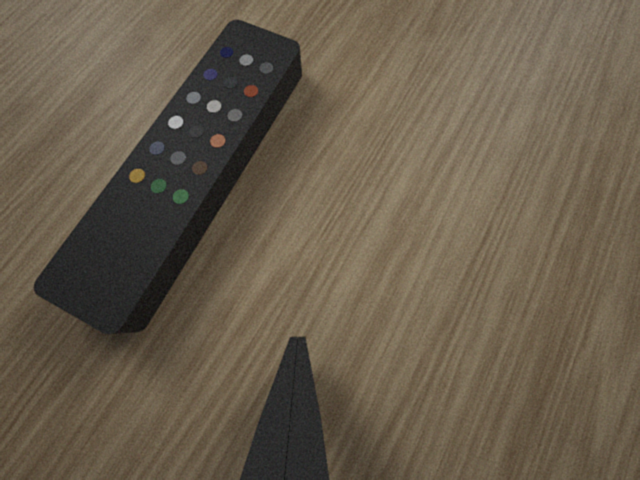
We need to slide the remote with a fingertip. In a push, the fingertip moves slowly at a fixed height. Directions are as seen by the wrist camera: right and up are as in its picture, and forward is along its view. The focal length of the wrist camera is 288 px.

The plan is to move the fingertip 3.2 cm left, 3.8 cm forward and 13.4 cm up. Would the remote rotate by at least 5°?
Yes.
